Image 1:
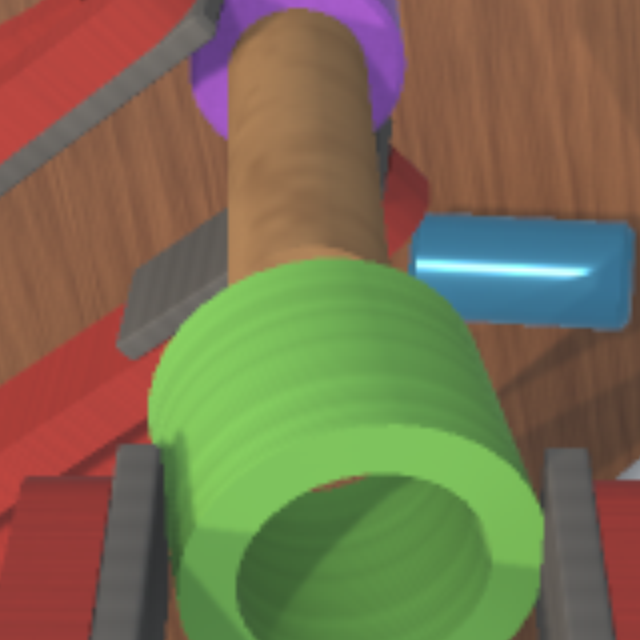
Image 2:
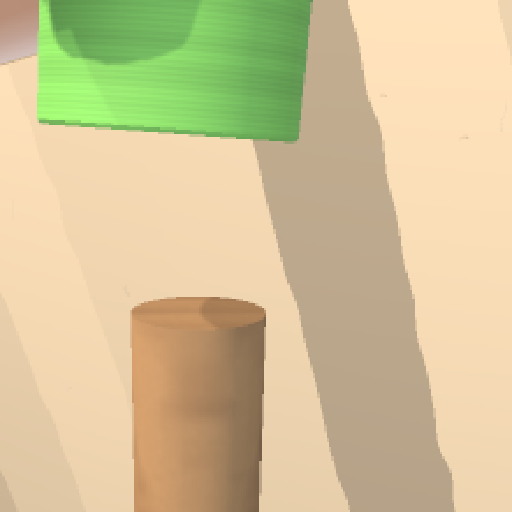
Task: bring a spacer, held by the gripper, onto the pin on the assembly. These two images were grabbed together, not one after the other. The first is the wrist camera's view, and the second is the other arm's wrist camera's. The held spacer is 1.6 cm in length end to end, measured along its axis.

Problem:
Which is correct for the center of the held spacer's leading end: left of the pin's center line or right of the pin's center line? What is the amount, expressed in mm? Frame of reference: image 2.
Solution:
left, 2 mm

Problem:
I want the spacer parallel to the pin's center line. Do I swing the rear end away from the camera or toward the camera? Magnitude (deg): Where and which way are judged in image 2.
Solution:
toward, 6 degrees

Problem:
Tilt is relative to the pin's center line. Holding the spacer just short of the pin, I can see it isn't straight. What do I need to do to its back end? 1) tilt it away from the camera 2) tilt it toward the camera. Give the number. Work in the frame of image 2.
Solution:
2

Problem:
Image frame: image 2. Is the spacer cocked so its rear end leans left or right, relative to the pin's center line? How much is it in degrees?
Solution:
right, 4 degrees

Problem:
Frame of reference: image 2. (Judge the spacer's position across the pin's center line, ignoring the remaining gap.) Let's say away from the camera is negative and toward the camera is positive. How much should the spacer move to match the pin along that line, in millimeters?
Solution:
+2 mm

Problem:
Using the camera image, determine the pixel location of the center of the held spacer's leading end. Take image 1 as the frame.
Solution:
(316, 400)

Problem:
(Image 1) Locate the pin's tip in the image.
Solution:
(311, 316)

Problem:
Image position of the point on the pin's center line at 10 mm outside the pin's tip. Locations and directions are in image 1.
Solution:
(316, 410)

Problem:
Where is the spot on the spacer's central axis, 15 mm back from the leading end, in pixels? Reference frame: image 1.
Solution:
(361, 564)

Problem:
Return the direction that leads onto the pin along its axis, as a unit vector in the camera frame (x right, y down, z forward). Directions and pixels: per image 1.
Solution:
[-0.05, -0.62, 0.79]

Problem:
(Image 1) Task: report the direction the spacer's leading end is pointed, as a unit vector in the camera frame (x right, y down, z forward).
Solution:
[-0.18, -0.59, 0.79]

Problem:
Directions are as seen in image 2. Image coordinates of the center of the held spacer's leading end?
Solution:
(168, 133)

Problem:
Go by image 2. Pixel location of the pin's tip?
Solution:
(198, 312)

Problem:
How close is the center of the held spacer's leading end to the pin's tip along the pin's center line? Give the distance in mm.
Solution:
13 mm

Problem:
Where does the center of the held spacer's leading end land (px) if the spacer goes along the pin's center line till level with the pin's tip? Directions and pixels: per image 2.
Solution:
(169, 306)

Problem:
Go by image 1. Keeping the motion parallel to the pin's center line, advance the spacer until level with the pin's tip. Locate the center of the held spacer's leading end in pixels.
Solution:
(309, 277)

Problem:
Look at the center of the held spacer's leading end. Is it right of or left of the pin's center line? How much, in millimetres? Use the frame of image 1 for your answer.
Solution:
0 mm

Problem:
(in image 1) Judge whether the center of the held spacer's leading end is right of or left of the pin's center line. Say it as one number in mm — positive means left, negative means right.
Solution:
0
